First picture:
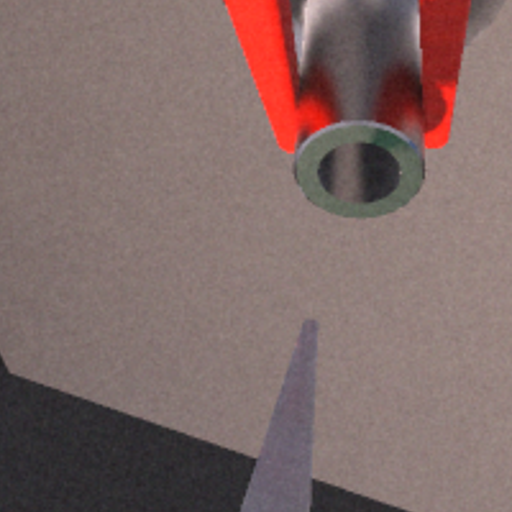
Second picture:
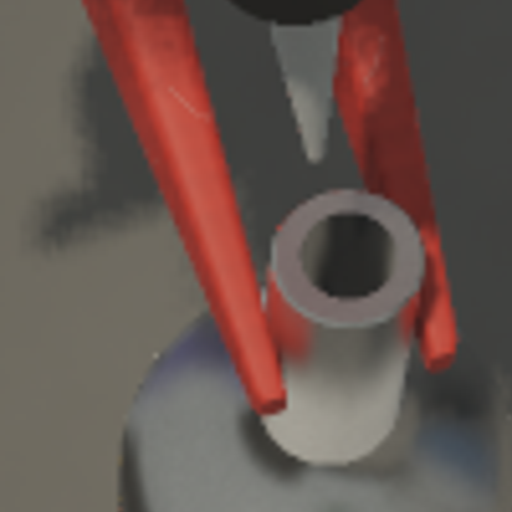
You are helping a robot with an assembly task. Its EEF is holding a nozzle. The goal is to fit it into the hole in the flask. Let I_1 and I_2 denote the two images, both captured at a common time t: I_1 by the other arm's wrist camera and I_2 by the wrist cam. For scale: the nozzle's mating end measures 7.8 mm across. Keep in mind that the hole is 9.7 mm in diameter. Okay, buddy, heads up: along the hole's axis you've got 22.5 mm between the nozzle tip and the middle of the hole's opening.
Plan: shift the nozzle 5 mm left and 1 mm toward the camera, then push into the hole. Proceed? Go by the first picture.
No. That move goes the wrong way. Tilt the nozzle's rear end 6° right, pivoting on its leading end. Move the nozzle 5 mm right and 1 mm toward the camera. Then slide it straight in.
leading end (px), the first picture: [310, 323]
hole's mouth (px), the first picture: [359, 173]
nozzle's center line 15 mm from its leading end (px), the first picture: [289, 441]
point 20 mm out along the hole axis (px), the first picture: [357, 301]
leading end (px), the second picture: [315, 153]
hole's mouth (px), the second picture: [348, 255]
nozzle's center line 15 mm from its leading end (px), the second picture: [308, 66]
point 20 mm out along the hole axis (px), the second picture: [363, 151]
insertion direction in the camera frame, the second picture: [-0.14, 0.65, 0.75]
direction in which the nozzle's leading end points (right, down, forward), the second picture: [-0.04, 0.64, 0.77]
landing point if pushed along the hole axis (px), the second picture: [303, 270]
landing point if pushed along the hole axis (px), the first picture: [318, 177]
